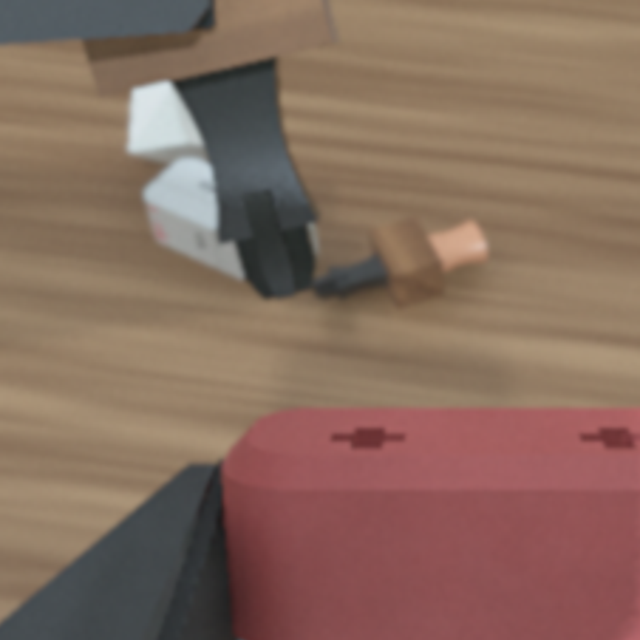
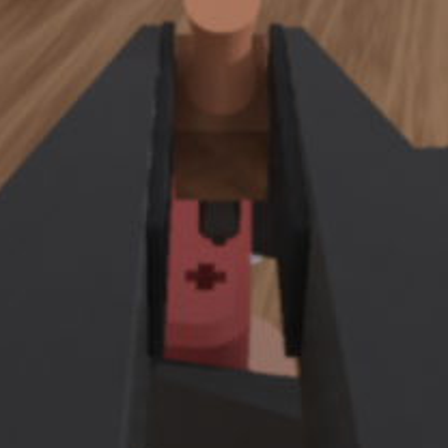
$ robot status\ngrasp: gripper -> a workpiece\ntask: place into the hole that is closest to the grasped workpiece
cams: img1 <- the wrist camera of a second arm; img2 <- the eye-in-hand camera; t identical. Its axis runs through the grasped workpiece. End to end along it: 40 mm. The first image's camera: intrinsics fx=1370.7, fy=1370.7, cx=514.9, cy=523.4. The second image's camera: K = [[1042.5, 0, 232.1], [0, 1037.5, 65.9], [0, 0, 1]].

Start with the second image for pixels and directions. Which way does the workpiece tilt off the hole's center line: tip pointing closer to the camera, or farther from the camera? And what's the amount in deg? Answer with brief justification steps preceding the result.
Tip at [219, 235]
30 mm back along its center line: [221, 66]
If it were straight, that would be at [224, 33]
The difference has a component of 27.8 px closer to the camera
At about 4.08 px/mm, that's 27.8 / 4.08 = 6.8 mm
Its rear end leans asin(6.8 / 30) = 13° that way, so its tip points farther from the camera
So: Farther, 13°
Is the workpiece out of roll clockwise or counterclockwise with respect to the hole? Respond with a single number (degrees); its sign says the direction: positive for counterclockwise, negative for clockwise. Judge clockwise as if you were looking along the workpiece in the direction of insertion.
2
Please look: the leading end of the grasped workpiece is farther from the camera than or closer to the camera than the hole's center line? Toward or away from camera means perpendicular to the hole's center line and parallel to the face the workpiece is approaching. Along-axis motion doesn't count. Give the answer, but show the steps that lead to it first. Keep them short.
The second image: tip at [219, 235], hole at [205, 276]
The first image: tip at [288, 293], hole at [368, 437]
Let g be the gap along the axis, d the offset away from the second image's camera, and s the offset to the right in the second image
s ≈ 1.7 mm
In the second image it looks 5.4 mm out along the axis: 0.76 g + 0.65 d = 5.4
In the first image it looks -5.7 mm across the axis (right is positive): 1.0 d - 0.04 s = -5.7
Solving: g = 11.9 mm, d = -5.6 mm
So: Closer
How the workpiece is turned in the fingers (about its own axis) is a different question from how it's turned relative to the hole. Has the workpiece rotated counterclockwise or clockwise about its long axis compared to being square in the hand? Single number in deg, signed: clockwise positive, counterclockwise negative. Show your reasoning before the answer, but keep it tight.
Across its tip, its midline runs from [205, 235] to [232, 235]
Square in the fingers, that would run from [205, 235] to [232, 235]
So it's rolled about 0°
So: 0
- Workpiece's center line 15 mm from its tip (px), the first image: [231, 89]
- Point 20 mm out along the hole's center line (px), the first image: [362, 180]
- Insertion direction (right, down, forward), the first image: [-0.01, 0.94, 0.35]
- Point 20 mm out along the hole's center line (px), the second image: [207, 159]
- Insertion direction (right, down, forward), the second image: [-0.03, 0.87, 0.48]
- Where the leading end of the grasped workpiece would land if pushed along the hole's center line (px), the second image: [217, 304]
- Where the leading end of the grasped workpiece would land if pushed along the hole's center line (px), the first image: [295, 444]
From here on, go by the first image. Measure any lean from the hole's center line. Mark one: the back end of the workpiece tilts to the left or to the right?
left
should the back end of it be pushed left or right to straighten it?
right
